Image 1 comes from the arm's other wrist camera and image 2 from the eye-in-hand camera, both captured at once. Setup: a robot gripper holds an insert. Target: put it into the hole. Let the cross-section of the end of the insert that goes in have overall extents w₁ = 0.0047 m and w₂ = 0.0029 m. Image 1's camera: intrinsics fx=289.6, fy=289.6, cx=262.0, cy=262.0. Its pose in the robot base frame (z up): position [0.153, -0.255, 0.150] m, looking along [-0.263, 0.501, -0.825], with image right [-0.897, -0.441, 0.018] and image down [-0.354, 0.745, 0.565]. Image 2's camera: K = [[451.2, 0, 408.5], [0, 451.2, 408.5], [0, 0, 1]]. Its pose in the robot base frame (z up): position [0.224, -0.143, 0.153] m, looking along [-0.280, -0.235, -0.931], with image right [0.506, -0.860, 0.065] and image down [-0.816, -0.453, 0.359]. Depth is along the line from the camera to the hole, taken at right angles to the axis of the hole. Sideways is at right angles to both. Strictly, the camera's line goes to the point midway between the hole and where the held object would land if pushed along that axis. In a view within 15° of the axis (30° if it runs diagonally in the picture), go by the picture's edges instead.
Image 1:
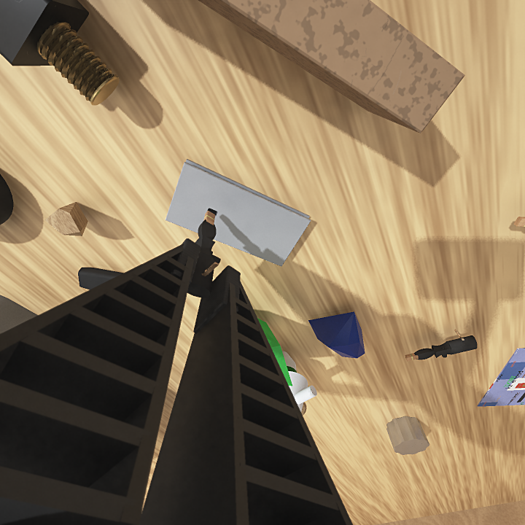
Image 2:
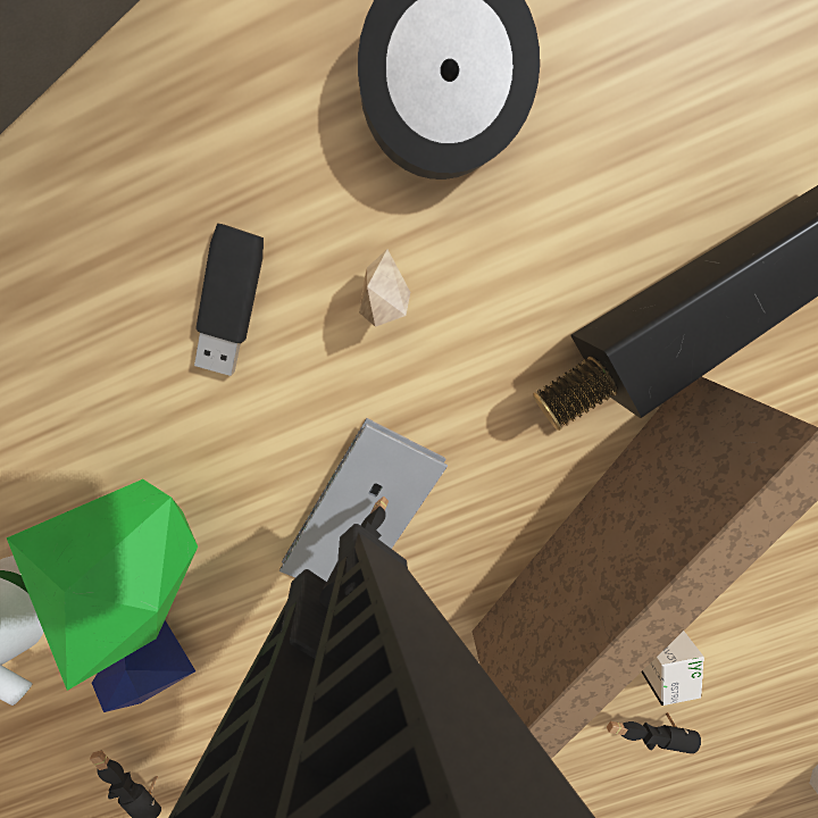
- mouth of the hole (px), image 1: (212, 212)
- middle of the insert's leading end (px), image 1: (210, 214)
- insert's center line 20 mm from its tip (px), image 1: (205, 242)
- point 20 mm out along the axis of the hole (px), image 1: (207, 230)
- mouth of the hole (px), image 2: (375, 490)
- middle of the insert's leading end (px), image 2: (382, 502)
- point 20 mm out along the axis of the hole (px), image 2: (375, 522)
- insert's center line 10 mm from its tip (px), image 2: (374, 517)
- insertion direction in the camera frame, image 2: [-0.06, -0.36, 0.93]
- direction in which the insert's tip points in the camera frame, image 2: [0.19, -0.32, 0.93]
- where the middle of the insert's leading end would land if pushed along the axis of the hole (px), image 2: (381, 490)
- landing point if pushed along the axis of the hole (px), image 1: (212, 208)

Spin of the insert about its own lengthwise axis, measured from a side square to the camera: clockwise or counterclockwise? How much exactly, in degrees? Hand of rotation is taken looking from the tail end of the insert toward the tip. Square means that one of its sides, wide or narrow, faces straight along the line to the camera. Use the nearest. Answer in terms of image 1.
Hard to tell from this view: somewhere between 42° clockwise and 12° clockwise. A closer look or another angle would help.

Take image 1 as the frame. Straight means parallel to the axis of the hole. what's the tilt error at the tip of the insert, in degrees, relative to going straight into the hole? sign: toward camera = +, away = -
+14°

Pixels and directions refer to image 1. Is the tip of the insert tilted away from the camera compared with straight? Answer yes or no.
no

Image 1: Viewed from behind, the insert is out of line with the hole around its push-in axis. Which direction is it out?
Clockwise

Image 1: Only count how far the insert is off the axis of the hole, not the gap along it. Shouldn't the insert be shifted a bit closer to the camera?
No

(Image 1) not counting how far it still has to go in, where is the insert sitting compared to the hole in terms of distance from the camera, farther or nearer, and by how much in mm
nearer, 2 mm
